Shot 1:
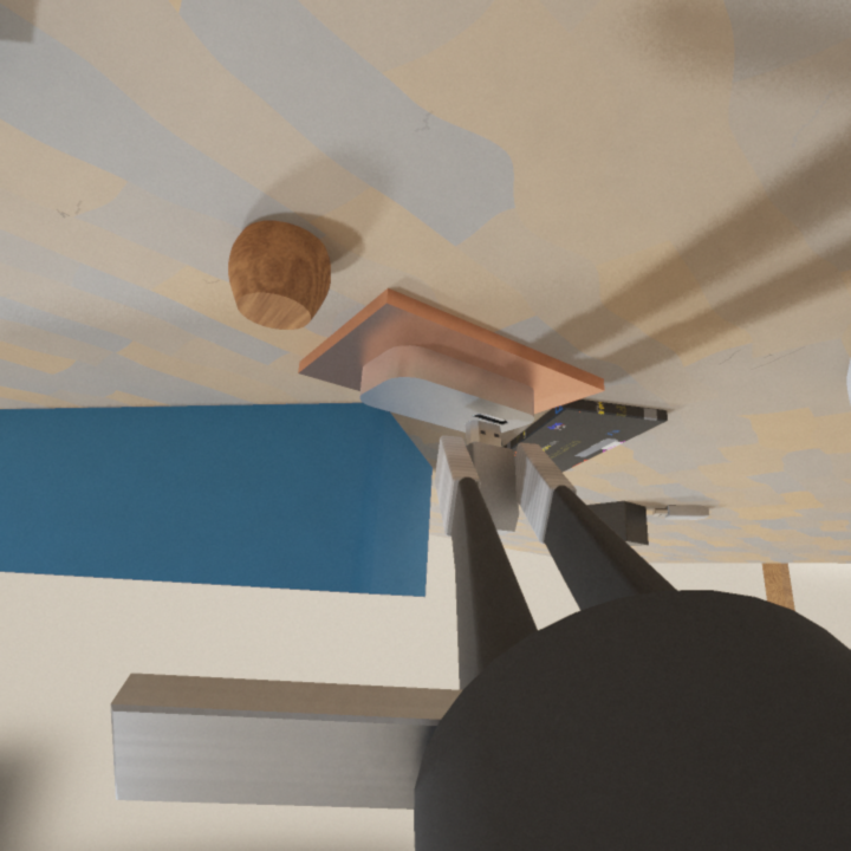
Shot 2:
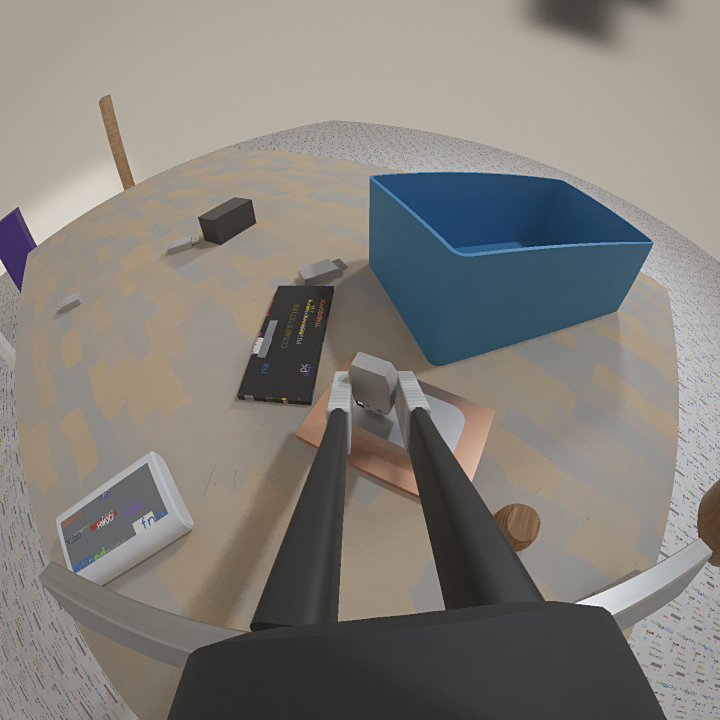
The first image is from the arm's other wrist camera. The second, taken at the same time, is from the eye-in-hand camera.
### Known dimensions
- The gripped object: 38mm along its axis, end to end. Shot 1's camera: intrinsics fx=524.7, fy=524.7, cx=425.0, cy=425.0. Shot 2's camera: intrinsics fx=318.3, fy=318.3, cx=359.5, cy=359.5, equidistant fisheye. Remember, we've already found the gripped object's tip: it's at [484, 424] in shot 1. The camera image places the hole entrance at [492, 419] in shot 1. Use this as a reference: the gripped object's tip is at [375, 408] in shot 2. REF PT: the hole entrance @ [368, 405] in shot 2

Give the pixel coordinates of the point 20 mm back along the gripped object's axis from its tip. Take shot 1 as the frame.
[488, 479]
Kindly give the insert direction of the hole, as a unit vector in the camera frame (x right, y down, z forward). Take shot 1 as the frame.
[0.06, -0.95, 0.31]
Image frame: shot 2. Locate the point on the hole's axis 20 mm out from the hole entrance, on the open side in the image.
[368, 381]
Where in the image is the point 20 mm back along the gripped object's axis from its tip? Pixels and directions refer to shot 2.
[373, 387]
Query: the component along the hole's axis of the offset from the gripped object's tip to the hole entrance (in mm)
4 mm
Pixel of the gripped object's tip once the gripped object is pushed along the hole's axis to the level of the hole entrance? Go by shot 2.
[375, 412]
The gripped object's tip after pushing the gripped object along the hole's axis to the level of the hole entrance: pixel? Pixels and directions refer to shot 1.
[485, 414]
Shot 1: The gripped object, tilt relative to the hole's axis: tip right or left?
left
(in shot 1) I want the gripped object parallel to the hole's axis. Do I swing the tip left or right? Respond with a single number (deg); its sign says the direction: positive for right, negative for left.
5
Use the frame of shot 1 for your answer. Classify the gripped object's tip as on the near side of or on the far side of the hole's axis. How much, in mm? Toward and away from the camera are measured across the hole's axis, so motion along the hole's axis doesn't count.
near side, 5 mm
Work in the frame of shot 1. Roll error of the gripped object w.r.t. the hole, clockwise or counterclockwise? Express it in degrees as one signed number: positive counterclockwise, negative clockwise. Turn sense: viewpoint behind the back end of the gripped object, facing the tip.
2
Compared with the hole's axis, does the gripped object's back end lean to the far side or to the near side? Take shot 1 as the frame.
near side
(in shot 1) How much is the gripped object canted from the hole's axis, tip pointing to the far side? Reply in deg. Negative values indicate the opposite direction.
3
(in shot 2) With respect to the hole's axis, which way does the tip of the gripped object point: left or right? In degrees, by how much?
right, 4 degrees
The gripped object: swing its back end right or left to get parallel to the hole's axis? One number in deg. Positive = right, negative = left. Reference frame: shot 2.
4
